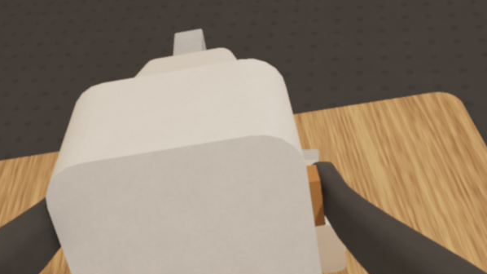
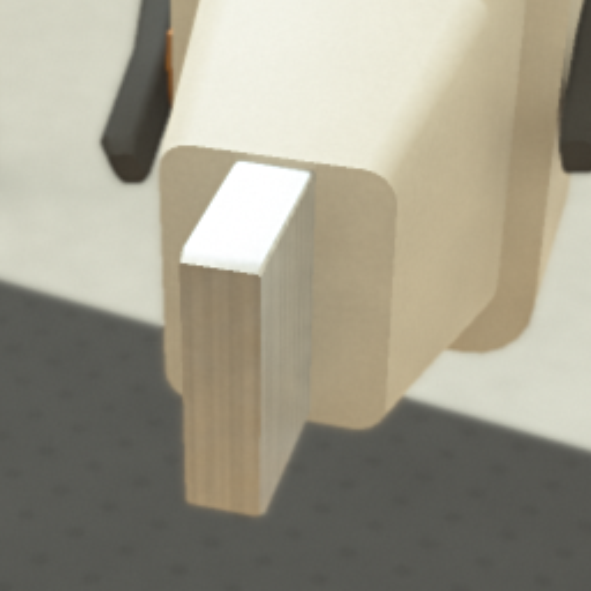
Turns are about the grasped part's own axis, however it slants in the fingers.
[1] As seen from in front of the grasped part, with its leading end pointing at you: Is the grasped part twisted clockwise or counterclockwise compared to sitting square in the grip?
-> Clockwise
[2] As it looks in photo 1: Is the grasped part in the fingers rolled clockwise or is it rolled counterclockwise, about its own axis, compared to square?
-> Counterclockwise
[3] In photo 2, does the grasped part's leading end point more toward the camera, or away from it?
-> Toward
